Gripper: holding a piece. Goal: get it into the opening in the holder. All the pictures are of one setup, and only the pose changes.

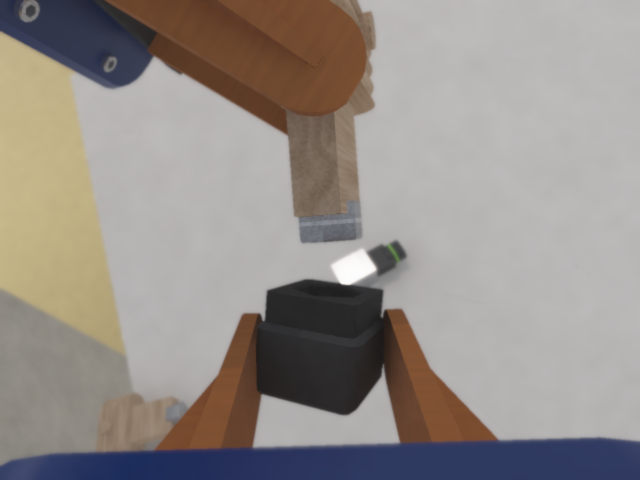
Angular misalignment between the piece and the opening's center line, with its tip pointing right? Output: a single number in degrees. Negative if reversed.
+9

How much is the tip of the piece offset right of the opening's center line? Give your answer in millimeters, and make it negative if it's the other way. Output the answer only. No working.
-0.1

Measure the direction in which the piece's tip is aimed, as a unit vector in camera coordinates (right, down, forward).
[0.07, 1.00, 0.03]

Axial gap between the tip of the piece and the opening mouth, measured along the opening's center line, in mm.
12.1 mm

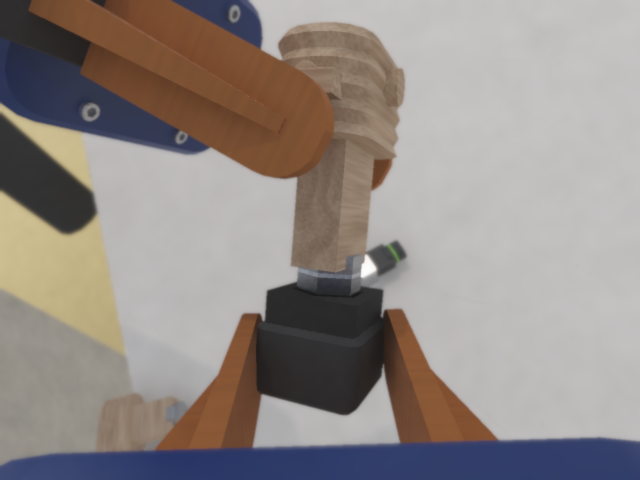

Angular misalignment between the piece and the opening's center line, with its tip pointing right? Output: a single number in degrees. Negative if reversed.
0

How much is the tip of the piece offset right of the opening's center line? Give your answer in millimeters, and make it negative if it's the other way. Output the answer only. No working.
0.0

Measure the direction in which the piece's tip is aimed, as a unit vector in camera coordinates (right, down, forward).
[-0.08, 0.99, 0.07]

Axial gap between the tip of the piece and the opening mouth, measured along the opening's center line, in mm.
0.1 mm

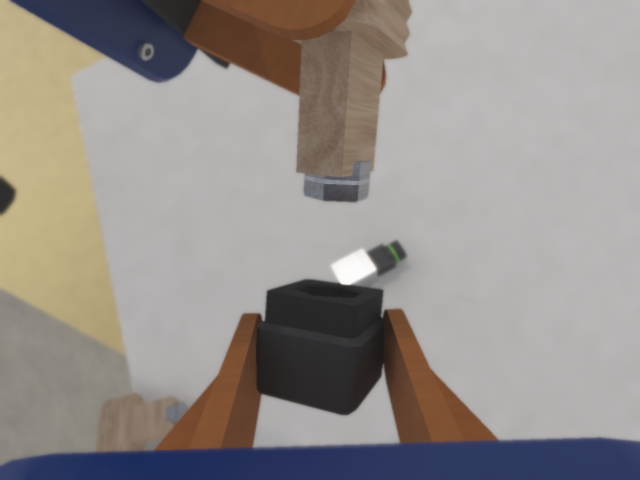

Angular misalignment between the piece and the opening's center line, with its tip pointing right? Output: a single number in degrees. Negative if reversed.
+1

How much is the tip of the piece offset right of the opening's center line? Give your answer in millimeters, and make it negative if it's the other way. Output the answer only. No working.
0.0

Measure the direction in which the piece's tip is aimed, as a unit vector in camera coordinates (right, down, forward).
[-0.06, 0.97, 0.24]

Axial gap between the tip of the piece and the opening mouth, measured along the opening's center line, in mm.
22.7 mm

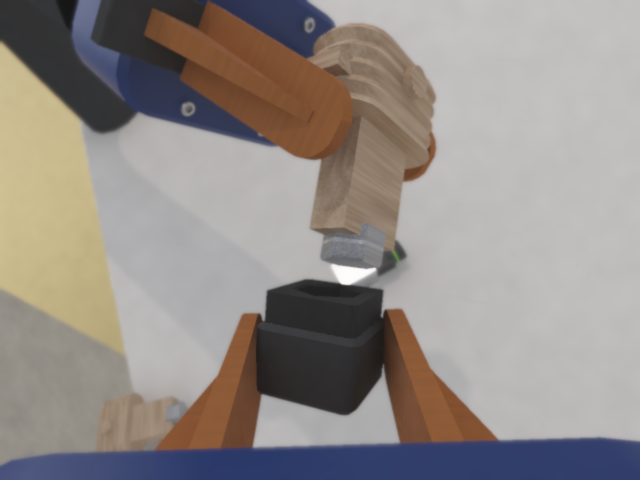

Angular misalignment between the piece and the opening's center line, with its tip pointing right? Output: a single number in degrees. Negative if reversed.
-4

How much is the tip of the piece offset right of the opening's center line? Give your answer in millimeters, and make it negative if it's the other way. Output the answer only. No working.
+4.7

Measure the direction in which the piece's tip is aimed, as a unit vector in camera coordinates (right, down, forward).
[-0.16, 0.97, -0.20]

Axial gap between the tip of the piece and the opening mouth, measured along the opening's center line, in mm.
6.4 mm

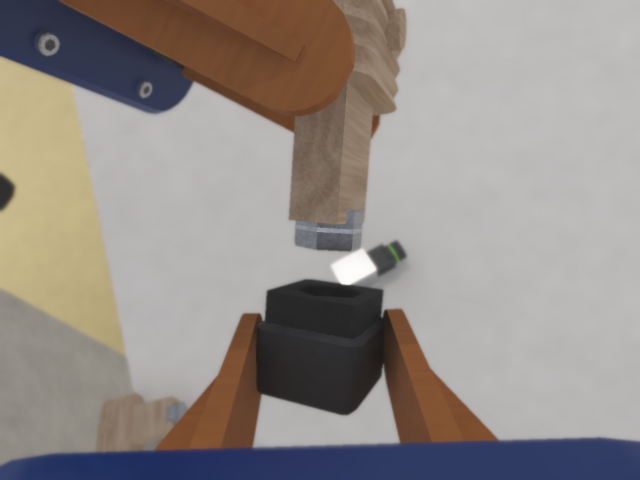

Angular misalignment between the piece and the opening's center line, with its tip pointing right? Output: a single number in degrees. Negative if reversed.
+1

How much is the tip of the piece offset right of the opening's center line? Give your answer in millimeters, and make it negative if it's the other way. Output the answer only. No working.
-1.0

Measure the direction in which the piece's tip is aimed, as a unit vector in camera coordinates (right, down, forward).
[-0.07, 0.99, 0.09]

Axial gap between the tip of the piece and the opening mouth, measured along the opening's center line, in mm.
10.8 mm

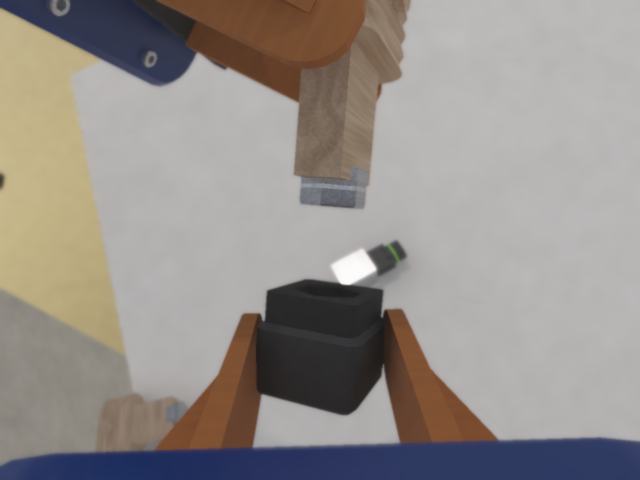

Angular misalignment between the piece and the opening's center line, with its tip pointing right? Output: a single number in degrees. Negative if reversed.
0

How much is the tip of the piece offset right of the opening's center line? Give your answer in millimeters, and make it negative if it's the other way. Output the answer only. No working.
-0.7

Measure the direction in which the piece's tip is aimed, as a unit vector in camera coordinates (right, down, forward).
[-0.08, 0.99, 0.07]

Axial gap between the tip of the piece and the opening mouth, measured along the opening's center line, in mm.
20.4 mm

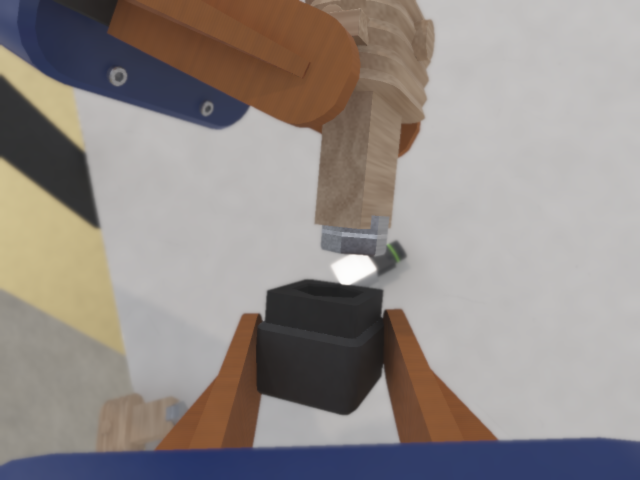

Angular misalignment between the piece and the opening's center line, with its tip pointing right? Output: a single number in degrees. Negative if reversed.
0

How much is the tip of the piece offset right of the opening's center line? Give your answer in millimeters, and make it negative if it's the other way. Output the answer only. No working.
+5.1

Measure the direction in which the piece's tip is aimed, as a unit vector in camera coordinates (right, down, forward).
[-0.09, 0.99, 0.07]

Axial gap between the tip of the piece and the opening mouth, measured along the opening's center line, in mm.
10.0 mm

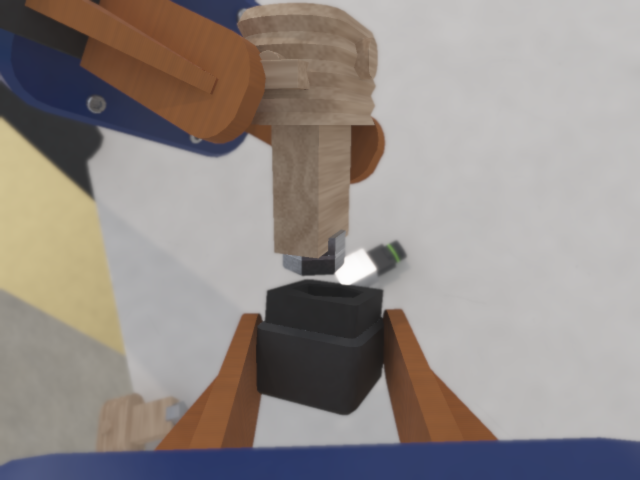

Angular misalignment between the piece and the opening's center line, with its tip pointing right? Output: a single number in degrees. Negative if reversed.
+4

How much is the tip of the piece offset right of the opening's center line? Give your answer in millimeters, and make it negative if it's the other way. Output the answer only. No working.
-4.1

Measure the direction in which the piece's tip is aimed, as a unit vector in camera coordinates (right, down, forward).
[-0.01, 0.97, 0.26]

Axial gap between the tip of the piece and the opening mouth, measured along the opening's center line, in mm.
5.0 mm
